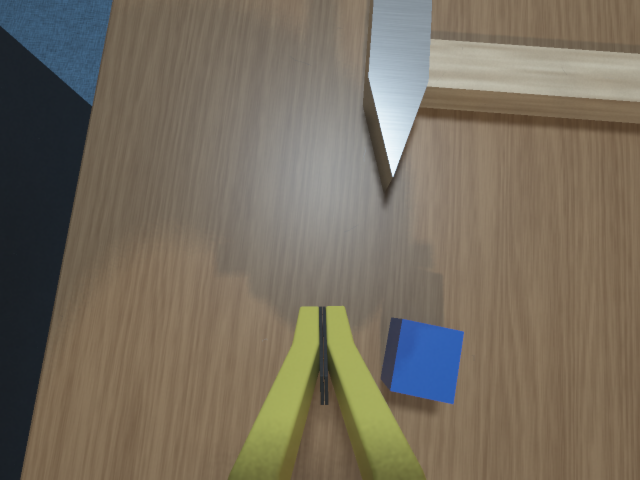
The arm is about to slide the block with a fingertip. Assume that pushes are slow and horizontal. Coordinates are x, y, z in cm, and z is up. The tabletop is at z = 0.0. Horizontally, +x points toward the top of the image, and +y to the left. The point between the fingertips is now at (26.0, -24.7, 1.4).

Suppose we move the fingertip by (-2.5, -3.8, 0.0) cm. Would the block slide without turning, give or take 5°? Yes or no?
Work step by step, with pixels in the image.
The push goes from (322, 319) to (417, 382).
In the image, it goes mostly right.
The center of mass is at (419, 356).
The push's line passes below the center of mass.
Pushing right, below the center of mass, turns it counterclockwise.
Answer: No
